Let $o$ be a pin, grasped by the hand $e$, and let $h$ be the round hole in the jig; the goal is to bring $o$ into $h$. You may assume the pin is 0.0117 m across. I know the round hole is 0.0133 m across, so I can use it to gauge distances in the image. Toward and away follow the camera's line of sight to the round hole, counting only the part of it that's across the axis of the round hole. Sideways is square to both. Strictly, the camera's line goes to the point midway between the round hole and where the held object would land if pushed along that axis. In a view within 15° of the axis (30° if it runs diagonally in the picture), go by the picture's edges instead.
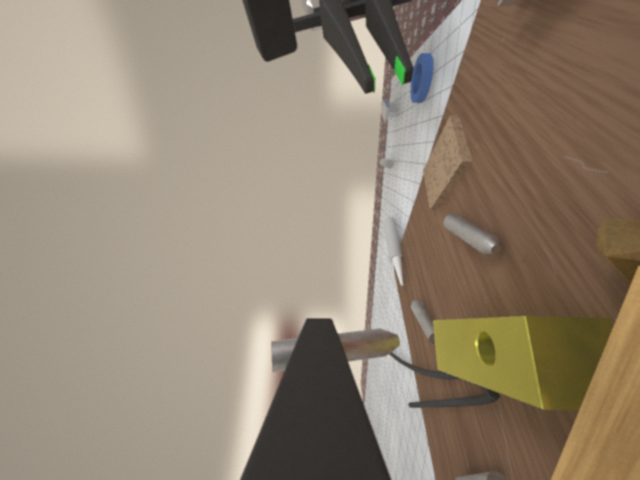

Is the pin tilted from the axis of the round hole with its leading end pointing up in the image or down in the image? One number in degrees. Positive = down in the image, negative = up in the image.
-8
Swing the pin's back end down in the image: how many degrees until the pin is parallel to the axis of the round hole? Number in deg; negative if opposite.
-8
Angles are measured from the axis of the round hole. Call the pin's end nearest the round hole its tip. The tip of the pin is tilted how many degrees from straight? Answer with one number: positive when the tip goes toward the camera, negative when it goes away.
-9°
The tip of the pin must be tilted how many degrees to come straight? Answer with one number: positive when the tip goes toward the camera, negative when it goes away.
+9°
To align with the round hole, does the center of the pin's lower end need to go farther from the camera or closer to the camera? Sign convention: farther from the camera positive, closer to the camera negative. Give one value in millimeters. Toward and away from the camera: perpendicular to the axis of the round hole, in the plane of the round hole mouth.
-4
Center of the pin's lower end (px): [397, 340]
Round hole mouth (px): [485, 348]
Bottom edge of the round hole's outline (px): [488, 366]
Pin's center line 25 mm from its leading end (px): [342, 347]
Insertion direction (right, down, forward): [1.00, 0.02, -0.01]
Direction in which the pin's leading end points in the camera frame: [0.98, -0.05, 0.18]
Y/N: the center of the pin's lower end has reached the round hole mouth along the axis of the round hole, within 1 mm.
No
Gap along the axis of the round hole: 36 mm
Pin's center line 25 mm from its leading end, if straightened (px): [340, 338]
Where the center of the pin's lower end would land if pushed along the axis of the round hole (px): [479, 342]
